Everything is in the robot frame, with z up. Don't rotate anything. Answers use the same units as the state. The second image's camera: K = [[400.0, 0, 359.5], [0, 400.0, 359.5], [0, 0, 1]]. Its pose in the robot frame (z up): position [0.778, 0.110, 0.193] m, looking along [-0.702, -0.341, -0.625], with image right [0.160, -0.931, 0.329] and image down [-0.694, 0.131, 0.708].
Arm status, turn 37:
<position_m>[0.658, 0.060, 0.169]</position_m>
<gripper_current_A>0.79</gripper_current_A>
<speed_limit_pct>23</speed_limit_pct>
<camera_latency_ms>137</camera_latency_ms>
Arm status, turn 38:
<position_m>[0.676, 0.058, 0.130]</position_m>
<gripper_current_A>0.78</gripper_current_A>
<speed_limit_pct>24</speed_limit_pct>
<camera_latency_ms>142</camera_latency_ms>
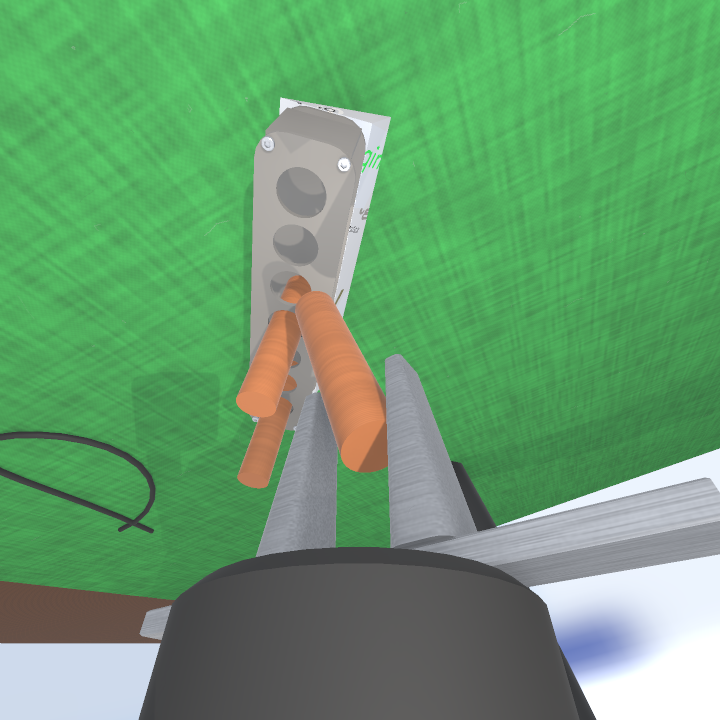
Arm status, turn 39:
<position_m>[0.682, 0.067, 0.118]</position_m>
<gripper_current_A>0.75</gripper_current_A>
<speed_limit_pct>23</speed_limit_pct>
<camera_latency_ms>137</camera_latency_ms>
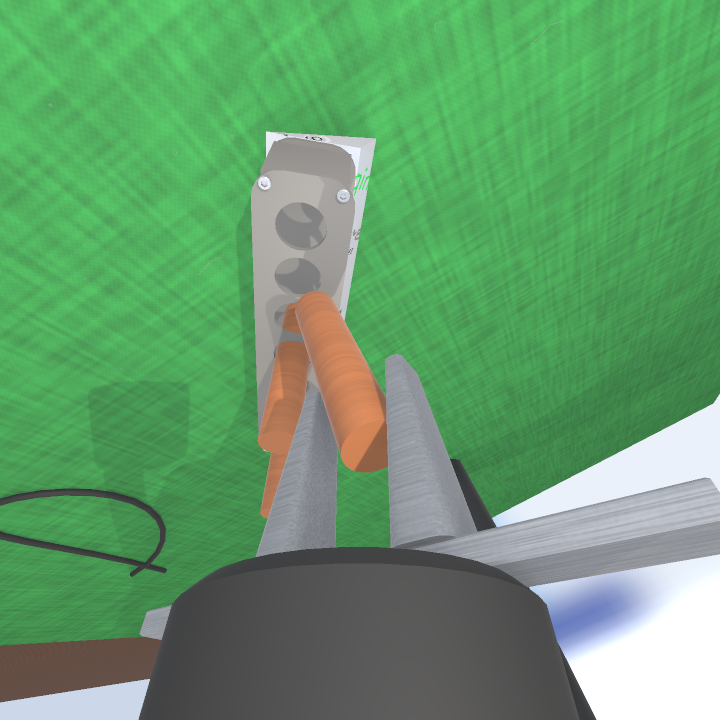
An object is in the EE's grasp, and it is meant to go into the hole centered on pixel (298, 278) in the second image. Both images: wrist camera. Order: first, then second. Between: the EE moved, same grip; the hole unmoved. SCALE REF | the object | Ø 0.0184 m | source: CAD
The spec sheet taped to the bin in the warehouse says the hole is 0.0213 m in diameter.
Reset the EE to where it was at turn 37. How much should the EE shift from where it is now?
[-0.024, -0.007, 0.051]
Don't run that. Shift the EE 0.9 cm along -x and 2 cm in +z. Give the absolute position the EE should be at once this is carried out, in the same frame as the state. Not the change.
[0.673, 0.067, 0.138]
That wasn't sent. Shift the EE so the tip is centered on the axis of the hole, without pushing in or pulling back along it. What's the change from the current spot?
[0.009, 0.009, -0.003]
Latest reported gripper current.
0.75 A
